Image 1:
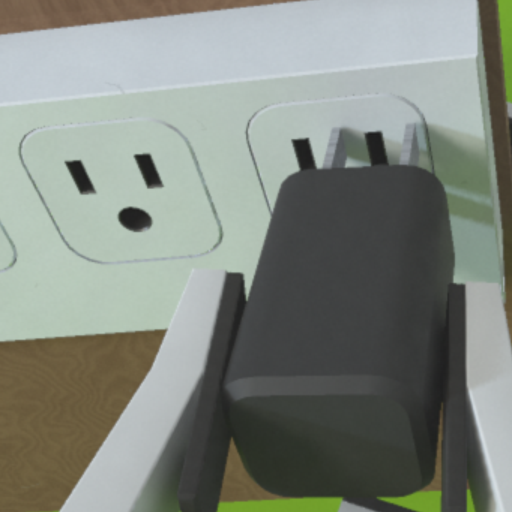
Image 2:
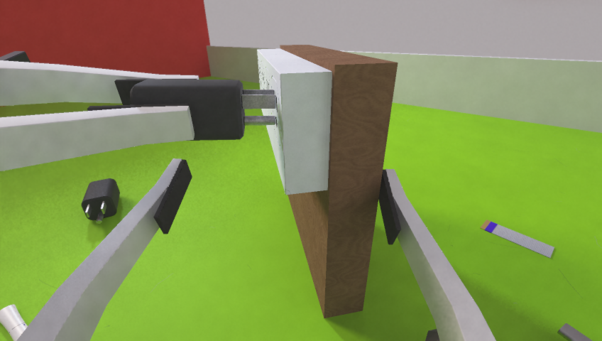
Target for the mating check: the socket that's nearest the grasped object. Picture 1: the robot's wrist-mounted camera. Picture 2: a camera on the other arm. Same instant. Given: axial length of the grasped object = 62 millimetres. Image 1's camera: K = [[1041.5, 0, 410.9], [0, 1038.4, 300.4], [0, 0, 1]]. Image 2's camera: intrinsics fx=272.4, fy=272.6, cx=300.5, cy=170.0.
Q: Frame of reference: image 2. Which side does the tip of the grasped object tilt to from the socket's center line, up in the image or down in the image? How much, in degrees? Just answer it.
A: Down, 3°
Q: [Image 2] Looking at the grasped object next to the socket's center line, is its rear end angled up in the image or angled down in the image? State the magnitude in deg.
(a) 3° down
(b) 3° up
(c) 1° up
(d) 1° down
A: b
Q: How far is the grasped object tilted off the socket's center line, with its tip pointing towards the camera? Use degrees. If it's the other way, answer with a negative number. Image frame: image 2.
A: 3
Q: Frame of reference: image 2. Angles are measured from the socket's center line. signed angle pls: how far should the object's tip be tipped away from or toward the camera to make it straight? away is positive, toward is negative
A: +3°
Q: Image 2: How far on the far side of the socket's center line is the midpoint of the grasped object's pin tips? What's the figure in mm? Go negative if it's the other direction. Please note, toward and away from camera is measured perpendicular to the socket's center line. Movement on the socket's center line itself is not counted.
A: -7.2
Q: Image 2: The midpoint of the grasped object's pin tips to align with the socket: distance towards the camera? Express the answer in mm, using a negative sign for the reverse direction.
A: -7.2
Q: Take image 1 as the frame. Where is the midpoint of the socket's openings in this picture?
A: [346, 175]
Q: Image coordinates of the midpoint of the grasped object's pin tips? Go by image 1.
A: [380, 163]
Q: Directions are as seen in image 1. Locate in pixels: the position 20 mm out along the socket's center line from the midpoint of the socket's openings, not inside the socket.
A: [337, 254]
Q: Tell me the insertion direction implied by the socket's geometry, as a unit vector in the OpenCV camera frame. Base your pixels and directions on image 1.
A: [0.03, -0.73, 0.68]
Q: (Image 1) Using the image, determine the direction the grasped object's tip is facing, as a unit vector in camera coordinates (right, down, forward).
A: [0.09, -0.71, 0.70]
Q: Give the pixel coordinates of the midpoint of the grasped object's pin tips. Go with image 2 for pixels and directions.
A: [275, 109]
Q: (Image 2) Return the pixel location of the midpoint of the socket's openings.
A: [275, 110]
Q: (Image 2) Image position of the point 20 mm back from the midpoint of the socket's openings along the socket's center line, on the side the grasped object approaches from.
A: [237, 113]
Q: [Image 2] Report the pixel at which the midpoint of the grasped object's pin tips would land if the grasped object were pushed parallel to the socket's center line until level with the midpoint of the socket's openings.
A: [277, 108]
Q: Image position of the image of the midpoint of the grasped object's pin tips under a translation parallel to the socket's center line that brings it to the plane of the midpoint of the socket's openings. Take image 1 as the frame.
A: [381, 160]
